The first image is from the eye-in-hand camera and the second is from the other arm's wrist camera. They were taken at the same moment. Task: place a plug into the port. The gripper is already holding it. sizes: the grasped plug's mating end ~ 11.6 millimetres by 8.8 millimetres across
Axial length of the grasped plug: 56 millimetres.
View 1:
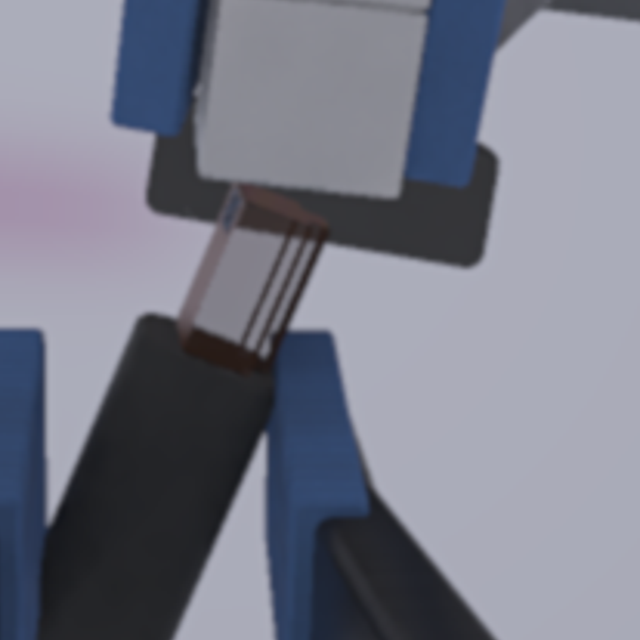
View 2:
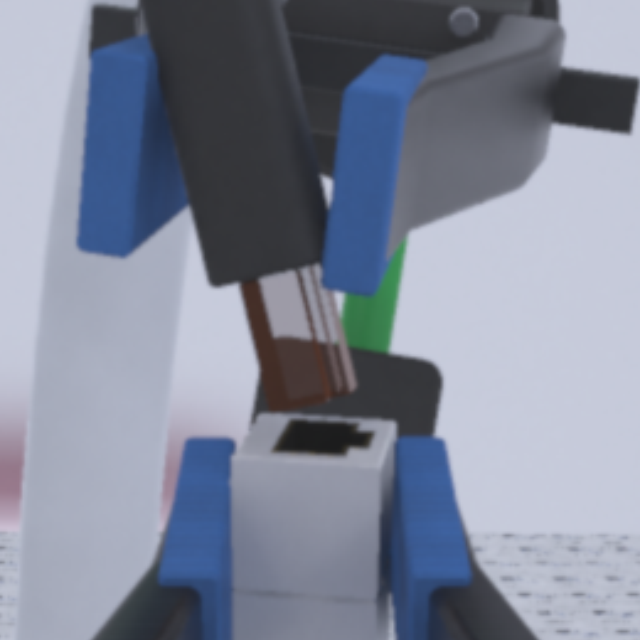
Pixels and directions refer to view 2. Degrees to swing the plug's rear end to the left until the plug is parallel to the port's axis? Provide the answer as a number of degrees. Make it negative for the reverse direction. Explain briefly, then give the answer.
Leading end at (307, 401)
30 mm back along its center line: (245, 143)
If it were straight, that would be at (312, 137)
The difference has a component of 68.6 px to the left
At about 9.0 px/mm, that's 68.6 / 9.0 = 7.6 mm
Its rear end leans asin(7.6 / 30) = 15° that way, so its leading end points to the right
Final answer: -15
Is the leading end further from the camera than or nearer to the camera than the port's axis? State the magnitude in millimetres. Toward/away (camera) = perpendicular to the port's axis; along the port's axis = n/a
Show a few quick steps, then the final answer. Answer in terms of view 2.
Leading end at (307, 401), port at (317, 437)
Gap along the axis ≈ 5.6 mm
Pushed straight in, it lands at (306, 448)
Its miss has a component of 11.3 px nearer to the camera
Scale that way ≈ 2.61 px/mm
Offset = 11.3 / 2.61 = 4.3 mm
Final answer: nearer, 4.3 mm
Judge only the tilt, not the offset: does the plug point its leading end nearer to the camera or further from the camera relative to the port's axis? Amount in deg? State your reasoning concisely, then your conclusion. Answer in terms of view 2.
If it were straight, the plug would be seen about 74° from end-on
It's seen about 84° from end-on
Its rear end leans 84 - 74 = 10° further from the camera, so its leading end points nearer to the camera
Final answer: nearer, 10 deg
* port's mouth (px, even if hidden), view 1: (291, 159)
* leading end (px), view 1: (274, 201)
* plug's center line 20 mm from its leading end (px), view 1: (190, 396)
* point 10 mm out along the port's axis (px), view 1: (276, 264)
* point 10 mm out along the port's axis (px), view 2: (318, 354)
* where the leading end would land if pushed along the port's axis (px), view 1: (282, 144)
